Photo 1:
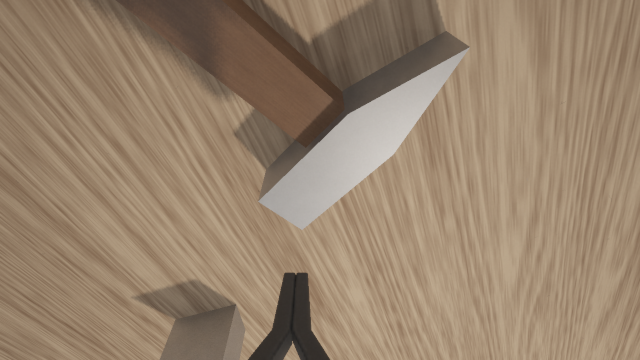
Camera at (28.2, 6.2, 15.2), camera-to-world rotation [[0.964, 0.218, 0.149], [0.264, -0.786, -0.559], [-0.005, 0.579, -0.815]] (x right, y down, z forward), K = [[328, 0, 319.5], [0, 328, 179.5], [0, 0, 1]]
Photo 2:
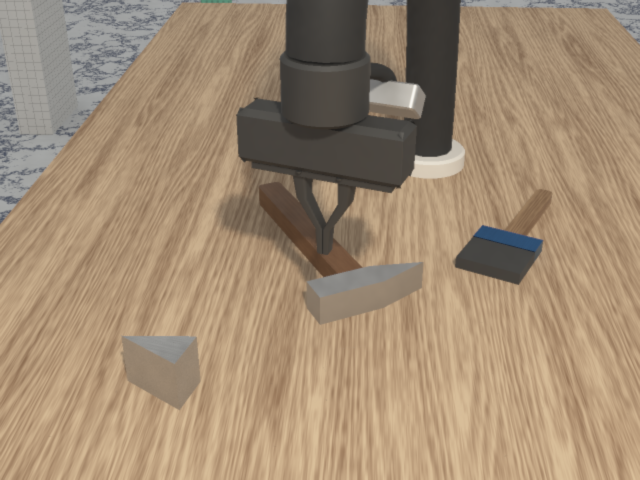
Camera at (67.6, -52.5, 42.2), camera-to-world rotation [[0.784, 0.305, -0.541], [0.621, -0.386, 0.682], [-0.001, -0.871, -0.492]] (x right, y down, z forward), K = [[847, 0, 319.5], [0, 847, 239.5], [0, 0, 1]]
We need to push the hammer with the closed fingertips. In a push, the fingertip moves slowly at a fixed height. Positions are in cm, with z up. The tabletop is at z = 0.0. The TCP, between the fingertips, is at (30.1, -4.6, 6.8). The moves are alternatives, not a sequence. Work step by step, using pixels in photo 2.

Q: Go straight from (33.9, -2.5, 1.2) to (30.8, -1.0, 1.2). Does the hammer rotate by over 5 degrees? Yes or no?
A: Center of mass: (352, 284)
Path: (374, 311) to (356, 292)
Looking along the push, its line passes 0.1 cm left of the center of mass.
That leaves almost no lever to turn it.
Answer: No

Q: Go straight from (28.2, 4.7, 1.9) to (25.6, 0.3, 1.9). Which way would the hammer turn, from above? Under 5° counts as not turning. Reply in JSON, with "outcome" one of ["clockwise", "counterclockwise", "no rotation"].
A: Center of mass: (352, 284)
Path: (370, 250) to (318, 260)
Looking along the push, its line passes 4.1 cm right of the center of mass.
Pushing on the right turns it counterclockwise.
Answer: {"outcome": "counterclockwise"}

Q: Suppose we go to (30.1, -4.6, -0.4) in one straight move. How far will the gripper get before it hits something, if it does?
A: Path of the gripper's tip: (324, 251) to (324, 322)
Height above the table: 6.8 cm to -0.4 cm
After 4.0 cm, a finger hits the hammer at (323, 295).
Answer: About 4.0 cm

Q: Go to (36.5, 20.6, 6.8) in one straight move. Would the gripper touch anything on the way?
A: Path of the gripper's tip: (324, 251) to (532, 170)
Height above the table: 6.8 cm to 6.8 cm
Nothing is in the way.
Answer: No

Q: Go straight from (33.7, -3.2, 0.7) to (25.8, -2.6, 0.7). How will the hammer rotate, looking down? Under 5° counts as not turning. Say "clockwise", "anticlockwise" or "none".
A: Center of mass: (352, 284)
Path: (368, 319) to (301, 285)
Looking along the push, its line passes 2.5 cm left of the center of mass.
Pushing on the left turns it clockwise.
Answer: clockwise

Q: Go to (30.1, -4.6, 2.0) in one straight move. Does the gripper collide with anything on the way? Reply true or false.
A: Path of the gripper's tip: (324, 251) to (324, 299)
Height above the table: 6.8 cm to 2.0 cm
After 4.1 cm, a finger hits the hammer at (323, 295).
Answer: true

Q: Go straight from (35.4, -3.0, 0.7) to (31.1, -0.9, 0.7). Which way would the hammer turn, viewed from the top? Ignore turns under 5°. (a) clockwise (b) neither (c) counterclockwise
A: Center of mass: (352, 284)
Path: (385, 325) to (359, 296)
Looking along the push, its line passes 0.1 cm right of the center of mass.
That leaves almost no lever to turn it.
Answer: b

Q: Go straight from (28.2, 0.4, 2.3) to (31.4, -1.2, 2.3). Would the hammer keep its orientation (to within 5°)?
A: Center of mass: (352, 284)
Path: (342, 265) to (360, 284)
The line of the push goes through the center of mass.
That leaves almost no lever to turn it.
Answer: Yes.
